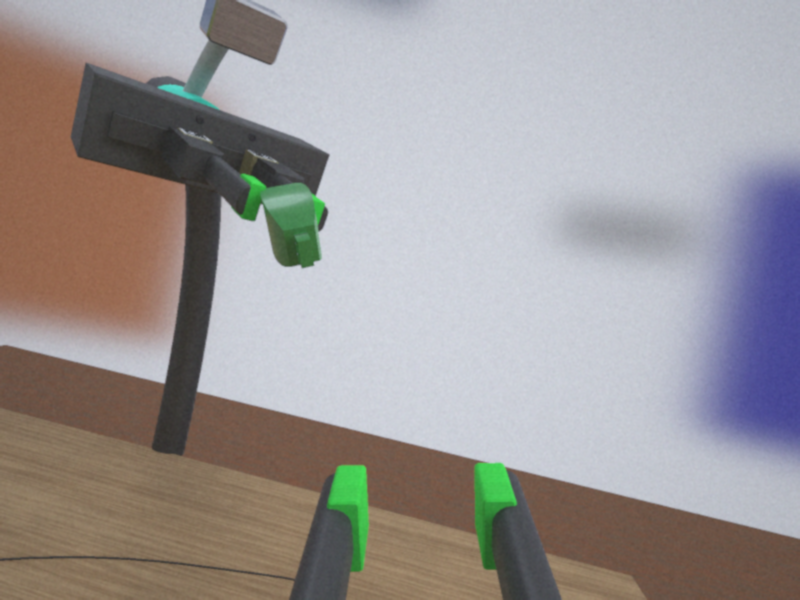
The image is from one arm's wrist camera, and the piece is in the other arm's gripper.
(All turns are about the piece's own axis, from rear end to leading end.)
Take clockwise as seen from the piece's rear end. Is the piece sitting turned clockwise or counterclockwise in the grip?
Clockwise
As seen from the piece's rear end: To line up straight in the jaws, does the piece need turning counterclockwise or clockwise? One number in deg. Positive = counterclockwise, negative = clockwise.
30
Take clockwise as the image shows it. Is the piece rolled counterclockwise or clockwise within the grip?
Counterclockwise
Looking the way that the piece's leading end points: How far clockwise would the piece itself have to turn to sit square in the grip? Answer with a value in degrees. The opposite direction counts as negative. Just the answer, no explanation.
-30
